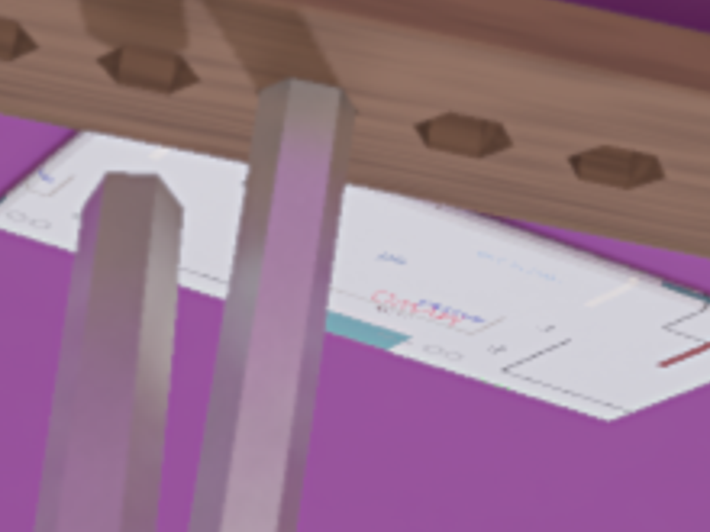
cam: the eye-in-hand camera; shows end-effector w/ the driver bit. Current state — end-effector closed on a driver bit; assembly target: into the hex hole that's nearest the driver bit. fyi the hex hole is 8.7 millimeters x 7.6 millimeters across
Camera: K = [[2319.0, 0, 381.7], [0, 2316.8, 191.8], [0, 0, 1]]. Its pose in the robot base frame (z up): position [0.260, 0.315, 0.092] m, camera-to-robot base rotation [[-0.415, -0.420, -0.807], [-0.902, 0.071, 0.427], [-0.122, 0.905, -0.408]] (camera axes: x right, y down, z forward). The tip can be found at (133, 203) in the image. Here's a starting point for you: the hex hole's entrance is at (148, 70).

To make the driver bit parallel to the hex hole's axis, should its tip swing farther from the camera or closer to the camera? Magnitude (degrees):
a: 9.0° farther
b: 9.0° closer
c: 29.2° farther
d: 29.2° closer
d
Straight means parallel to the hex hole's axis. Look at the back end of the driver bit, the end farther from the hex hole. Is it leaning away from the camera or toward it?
Toward it
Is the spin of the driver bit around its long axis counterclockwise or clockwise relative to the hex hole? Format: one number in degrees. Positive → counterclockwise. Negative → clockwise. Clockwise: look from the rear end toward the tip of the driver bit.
12.3
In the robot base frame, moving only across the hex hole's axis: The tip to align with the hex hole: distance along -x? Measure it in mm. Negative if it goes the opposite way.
-0.4
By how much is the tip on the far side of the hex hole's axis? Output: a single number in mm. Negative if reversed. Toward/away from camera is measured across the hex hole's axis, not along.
0.0
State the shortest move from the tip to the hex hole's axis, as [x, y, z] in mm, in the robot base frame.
[0.4, 0.6, 0.0]
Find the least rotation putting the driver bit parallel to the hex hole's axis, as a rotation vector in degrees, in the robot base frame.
[-18, -23, 0]
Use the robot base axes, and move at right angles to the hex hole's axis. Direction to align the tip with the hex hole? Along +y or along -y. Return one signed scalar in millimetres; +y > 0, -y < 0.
0.6
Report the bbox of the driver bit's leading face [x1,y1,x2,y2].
[91, 172, 175, 233]
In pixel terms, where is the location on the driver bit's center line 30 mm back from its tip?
(101, 472)
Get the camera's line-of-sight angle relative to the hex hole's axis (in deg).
63.8°
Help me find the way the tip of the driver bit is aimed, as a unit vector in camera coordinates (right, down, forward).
[-0.01, -0.61, 0.79]
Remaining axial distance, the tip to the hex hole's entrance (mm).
11.7 mm
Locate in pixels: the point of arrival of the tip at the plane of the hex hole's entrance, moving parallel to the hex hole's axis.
(157, 71)
